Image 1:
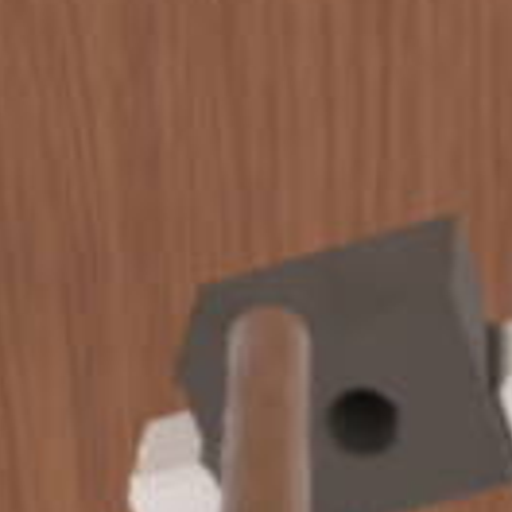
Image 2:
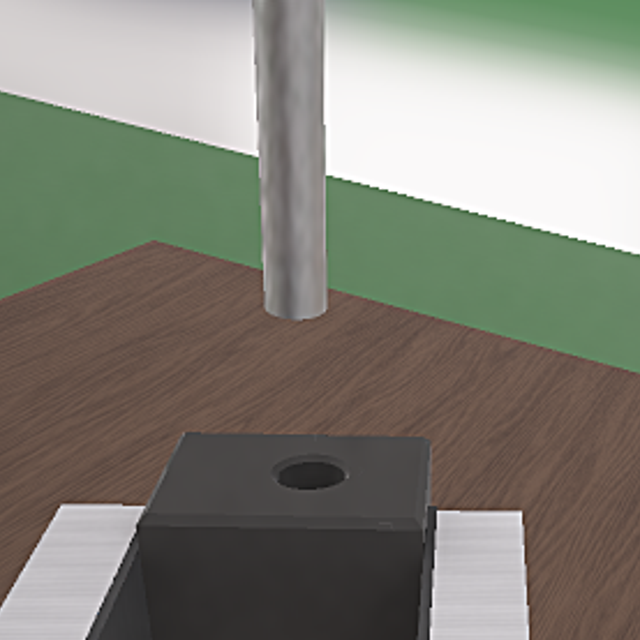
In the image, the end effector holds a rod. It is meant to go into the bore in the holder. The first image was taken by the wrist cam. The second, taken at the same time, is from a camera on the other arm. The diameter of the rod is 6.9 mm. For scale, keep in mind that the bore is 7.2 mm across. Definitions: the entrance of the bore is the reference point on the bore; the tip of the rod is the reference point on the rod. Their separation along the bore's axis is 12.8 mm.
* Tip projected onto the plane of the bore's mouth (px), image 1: [280, 288]
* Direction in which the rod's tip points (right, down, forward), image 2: [-0.07, 0.81, 0.58]
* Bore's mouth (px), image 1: [363, 425]
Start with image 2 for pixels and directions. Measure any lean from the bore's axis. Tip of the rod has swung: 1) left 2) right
1
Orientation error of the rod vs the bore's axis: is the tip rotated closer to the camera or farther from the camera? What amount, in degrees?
5 degrees farther
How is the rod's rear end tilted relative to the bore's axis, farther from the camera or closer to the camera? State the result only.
Closer
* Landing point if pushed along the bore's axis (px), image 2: [302, 412]
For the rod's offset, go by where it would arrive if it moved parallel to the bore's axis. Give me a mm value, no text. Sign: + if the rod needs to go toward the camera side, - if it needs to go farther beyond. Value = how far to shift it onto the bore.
15.8
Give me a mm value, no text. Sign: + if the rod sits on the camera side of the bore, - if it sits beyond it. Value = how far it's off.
-15.8
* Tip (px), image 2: [295, 306]
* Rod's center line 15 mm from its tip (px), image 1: [267, 422]
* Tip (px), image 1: [269, 341]
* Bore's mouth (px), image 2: [310, 471]
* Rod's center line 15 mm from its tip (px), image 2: [292, 172]
